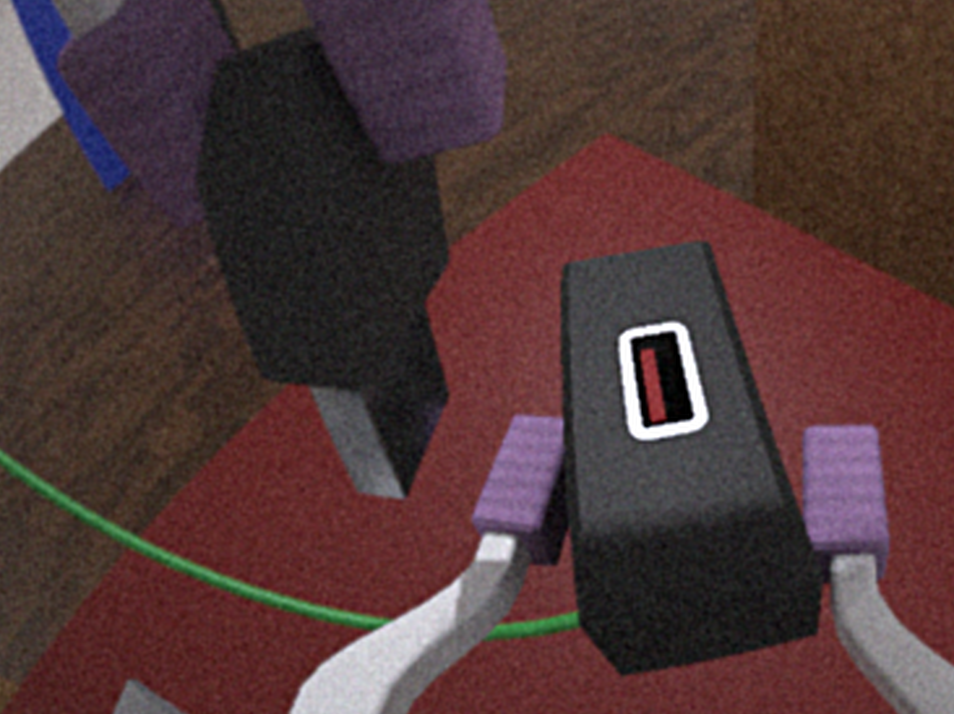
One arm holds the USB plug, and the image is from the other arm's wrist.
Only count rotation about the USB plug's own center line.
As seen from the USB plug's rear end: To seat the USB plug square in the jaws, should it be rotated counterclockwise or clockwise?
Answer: Counterclockwise
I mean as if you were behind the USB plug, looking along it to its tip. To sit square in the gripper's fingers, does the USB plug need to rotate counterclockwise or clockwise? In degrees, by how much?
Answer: Counterclockwise, 9 degrees
